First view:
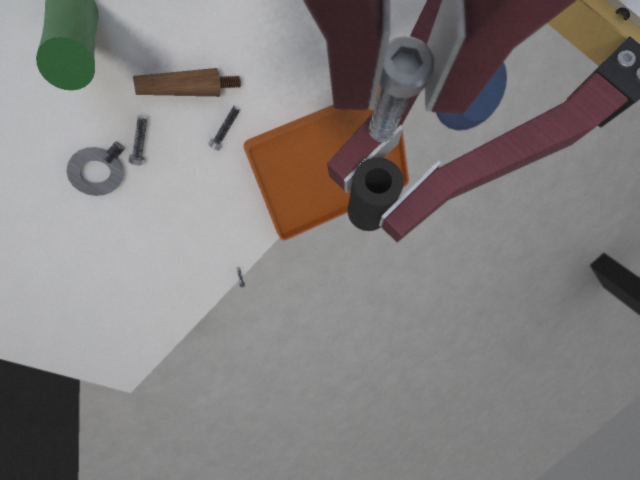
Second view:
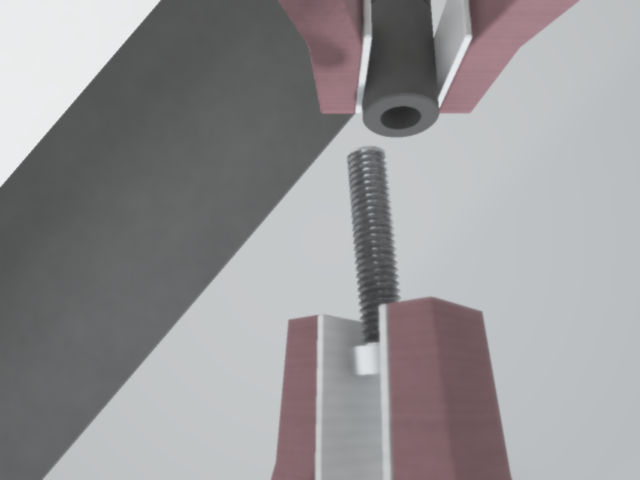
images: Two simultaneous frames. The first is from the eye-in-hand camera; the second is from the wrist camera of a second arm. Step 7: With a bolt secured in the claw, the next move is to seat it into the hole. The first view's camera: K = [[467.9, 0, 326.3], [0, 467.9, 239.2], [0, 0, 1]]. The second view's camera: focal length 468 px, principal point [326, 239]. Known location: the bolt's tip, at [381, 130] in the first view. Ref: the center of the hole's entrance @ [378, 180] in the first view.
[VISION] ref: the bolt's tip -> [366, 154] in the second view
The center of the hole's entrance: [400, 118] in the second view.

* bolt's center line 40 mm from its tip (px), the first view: [405, 65]
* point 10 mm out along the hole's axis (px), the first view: [382, 169]
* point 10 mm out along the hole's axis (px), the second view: [402, 158]
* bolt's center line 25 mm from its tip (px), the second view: [377, 280]
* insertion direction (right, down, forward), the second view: [0.01, -0.94, 0.33]
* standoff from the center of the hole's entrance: 14 mm
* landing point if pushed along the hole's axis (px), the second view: [365, 96]
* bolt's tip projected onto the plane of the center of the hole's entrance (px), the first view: [376, 148]

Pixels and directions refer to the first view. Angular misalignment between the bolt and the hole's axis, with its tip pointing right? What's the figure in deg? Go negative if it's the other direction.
-2.0

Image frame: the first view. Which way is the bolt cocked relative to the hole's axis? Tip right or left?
left

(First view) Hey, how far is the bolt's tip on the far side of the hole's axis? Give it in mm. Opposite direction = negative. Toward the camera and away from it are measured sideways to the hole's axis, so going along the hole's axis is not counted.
11

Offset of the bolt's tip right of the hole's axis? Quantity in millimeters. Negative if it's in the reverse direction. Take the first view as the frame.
-4

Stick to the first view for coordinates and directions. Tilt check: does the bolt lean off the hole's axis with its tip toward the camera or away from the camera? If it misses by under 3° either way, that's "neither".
away

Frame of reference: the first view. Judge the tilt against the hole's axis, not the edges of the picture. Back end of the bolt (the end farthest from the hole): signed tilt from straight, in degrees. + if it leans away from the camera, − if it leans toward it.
-4.9°

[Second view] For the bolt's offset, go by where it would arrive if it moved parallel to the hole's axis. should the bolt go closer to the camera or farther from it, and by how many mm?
farther from the camera, 9 mm

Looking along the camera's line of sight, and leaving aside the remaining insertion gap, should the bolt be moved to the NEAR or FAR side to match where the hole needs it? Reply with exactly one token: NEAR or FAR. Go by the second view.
FAR
